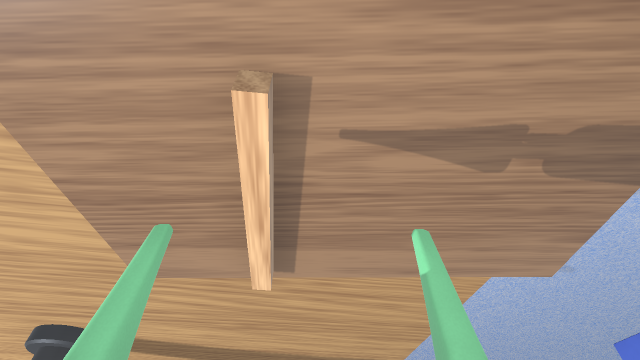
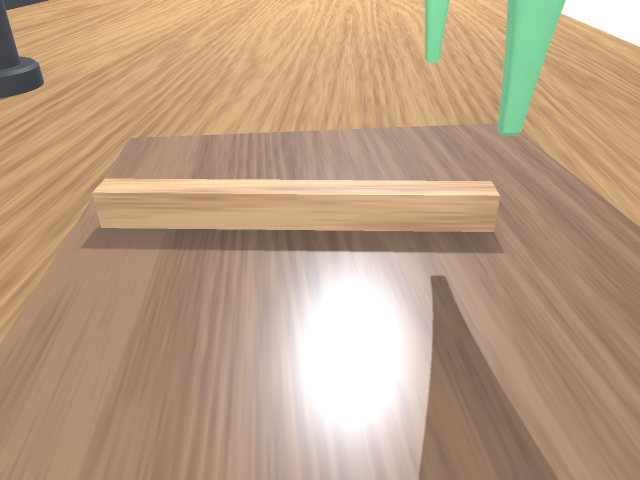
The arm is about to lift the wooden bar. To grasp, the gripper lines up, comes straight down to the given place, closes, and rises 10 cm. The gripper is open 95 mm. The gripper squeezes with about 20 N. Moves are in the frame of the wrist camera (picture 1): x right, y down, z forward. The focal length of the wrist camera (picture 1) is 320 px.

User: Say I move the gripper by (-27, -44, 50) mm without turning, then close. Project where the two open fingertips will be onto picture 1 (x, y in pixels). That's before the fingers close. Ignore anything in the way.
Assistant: (164, 133) and (337, 137)

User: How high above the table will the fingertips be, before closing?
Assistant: 7 mm

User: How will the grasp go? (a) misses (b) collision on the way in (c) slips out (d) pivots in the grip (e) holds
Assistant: e
